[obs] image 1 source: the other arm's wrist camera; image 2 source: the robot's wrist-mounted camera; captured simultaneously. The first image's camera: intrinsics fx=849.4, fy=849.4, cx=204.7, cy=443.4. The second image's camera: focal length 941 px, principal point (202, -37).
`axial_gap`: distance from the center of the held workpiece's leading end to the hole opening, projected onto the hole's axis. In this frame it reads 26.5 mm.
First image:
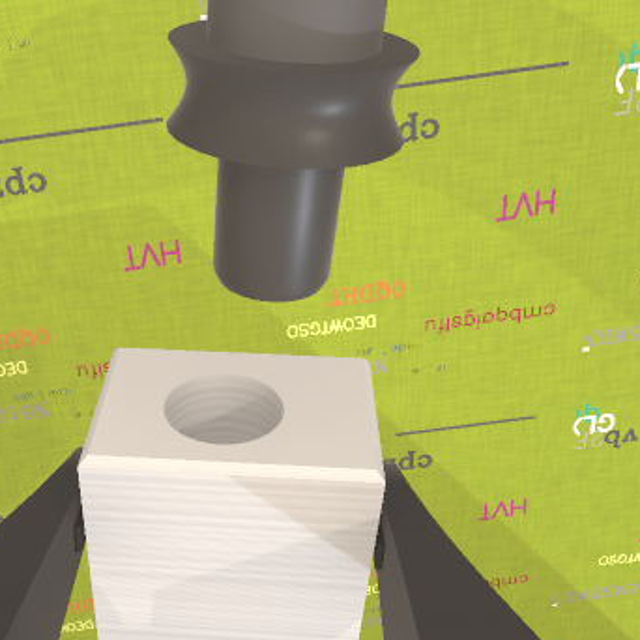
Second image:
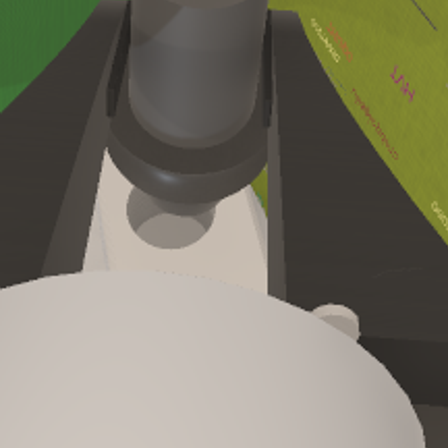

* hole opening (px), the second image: (171, 207)
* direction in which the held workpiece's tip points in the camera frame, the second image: [-0.05, 0.65, 0.76]
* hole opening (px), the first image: (223, 407)
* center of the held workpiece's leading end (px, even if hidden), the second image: (185, 179)
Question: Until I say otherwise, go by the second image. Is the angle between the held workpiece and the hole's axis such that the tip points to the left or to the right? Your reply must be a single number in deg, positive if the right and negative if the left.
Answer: -2
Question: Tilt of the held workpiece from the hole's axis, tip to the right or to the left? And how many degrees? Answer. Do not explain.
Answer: 2° left
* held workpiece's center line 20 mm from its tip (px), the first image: (281, 161)
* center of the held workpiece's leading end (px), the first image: (270, 277)
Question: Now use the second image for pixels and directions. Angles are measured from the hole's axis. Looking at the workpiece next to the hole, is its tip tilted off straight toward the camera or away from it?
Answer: Its tip is tilted off away from the camera.
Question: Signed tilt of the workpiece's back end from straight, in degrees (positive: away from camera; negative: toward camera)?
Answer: -2°
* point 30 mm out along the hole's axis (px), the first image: (226, 262)
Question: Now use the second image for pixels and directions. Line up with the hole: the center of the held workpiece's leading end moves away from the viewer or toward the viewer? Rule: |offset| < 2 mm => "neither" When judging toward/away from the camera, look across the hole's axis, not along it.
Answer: away
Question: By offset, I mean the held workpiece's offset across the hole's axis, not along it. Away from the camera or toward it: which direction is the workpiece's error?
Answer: Toward the camera.
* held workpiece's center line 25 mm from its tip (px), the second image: (189, 124)
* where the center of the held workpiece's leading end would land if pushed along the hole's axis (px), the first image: (263, 403)
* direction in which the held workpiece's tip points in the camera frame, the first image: [-0.04, 0.80, 0.60]
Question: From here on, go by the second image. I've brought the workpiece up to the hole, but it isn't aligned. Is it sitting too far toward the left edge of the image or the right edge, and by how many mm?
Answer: The right edge, 3.4 mm
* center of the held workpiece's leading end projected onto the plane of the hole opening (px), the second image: (184, 232)
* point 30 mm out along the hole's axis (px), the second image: (170, 145)
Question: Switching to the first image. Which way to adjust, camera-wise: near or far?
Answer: Near.
